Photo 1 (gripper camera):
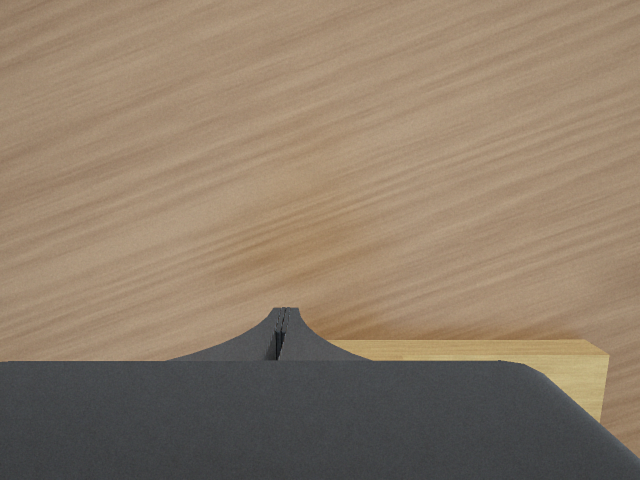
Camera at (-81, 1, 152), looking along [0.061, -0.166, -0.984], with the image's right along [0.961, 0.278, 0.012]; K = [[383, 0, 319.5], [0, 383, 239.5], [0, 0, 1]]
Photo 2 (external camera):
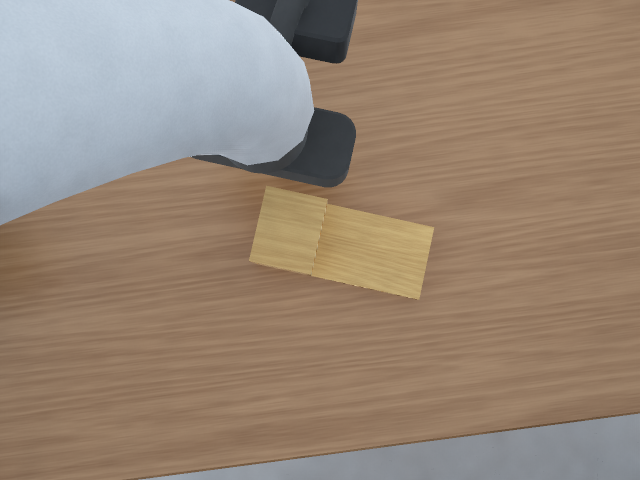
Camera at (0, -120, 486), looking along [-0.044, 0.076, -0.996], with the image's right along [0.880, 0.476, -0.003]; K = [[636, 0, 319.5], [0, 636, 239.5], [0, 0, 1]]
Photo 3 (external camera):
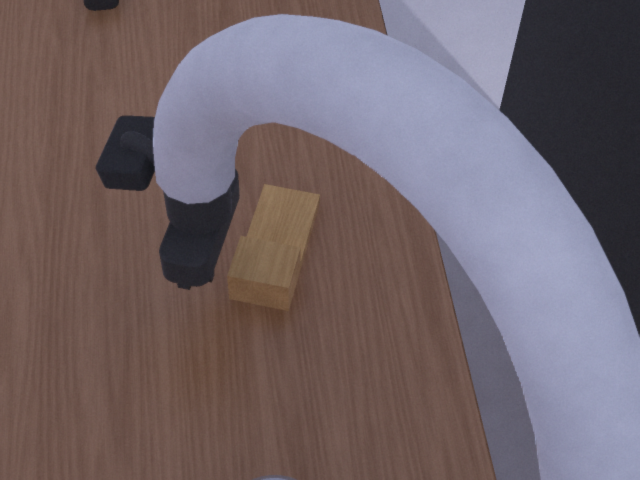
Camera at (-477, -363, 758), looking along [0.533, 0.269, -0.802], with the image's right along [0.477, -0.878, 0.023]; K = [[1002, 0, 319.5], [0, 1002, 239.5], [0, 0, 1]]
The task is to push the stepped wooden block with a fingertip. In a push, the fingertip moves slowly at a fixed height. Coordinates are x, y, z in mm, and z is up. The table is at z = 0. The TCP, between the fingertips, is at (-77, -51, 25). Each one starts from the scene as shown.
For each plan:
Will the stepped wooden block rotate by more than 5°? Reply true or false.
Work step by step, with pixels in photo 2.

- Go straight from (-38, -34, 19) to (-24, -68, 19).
Center of mass: (323, 240)
Path: (331, 169) to (326, 218)
The line of the push goes through the center of mass.
That leaves almost no lever to turn it.
Answer: false

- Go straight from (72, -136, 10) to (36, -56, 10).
Center of mass: (323, 240)
Path: (396, 362) to (404, 243)
Looking along the push, its line passes 61 mm right of the center of mass.
Pushing on the right turns it counterclockwise.
Answer: true

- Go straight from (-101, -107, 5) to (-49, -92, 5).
Center of mass: (323, 240)
Path: (213, 217) to (283, 232)
The line of the push goes through the center of mass.
That leaves almost no lever to turn it.
Answer: false

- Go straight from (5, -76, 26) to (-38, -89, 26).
Center of mass: (323, 240)
Path: (357, 246) to (296, 232)
The line of the push goes through the center of mass.
That leaves almost no lever to turn it.
Answer: false

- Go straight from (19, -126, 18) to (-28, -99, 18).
Center of mass: (323, 240)
Path: (340, 315) to (302, 253)
Looking along the push, its line passes 18 mm left of the center of mass.
Pushing on the left turns it clockwise.
Answer: true
